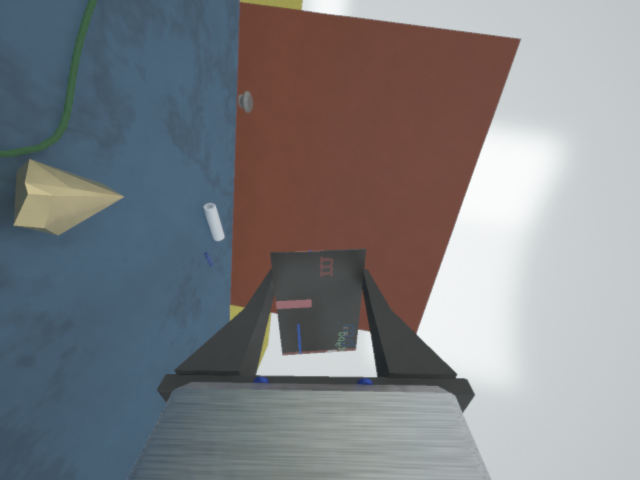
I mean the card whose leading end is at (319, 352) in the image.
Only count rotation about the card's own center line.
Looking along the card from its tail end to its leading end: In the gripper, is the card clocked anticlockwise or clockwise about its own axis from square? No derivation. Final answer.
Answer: Anticlockwise
